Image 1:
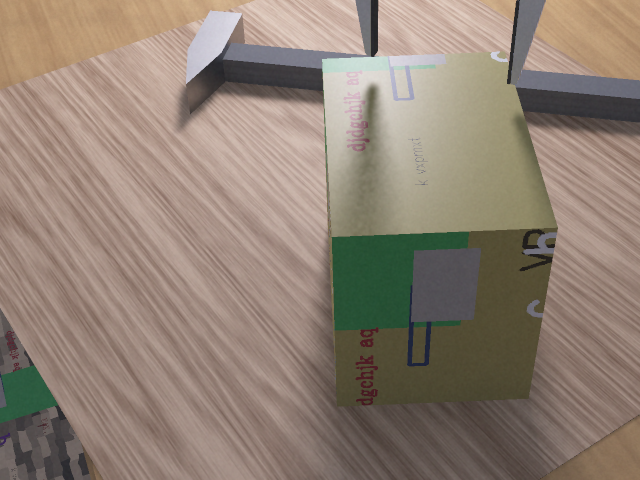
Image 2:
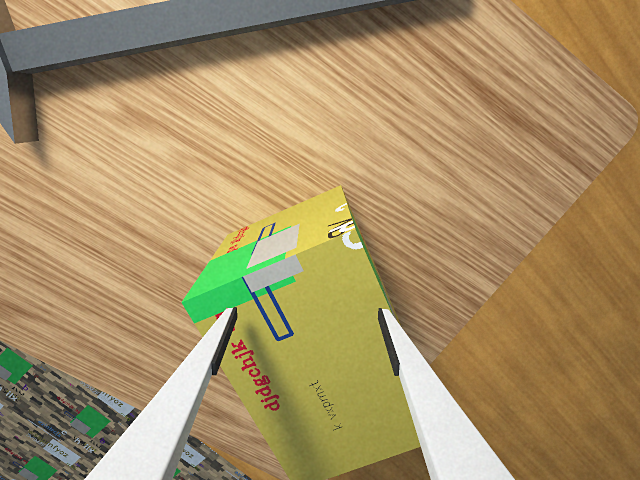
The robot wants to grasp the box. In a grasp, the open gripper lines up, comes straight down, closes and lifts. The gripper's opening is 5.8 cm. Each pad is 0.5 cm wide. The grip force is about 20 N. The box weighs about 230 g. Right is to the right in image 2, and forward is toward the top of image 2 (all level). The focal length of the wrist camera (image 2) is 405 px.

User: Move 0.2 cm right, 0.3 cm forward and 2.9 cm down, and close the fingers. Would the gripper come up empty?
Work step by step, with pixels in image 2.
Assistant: Open fingertips: (252, 276) and (373, 277)
Their height above the table: 7.6 cm
Way in: a finger hits the box at (242, 300).
Answer: Yes.
